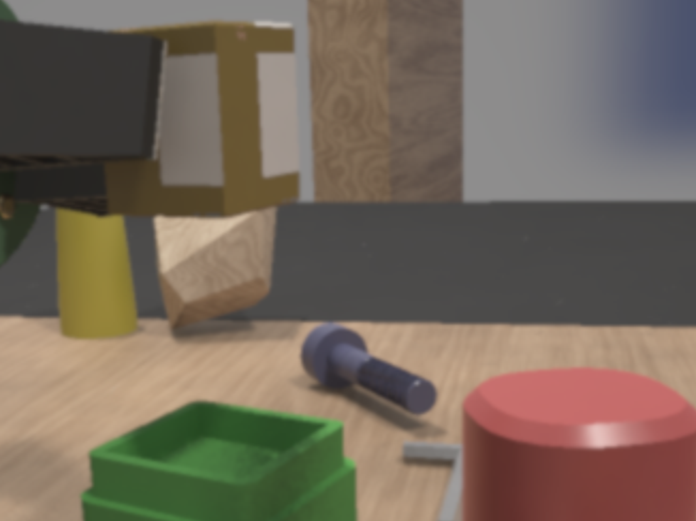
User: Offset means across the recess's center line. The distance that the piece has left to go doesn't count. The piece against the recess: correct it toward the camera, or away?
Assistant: away
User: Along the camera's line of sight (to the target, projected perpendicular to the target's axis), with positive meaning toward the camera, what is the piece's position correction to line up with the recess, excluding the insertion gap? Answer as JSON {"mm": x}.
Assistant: {"mm": -2}
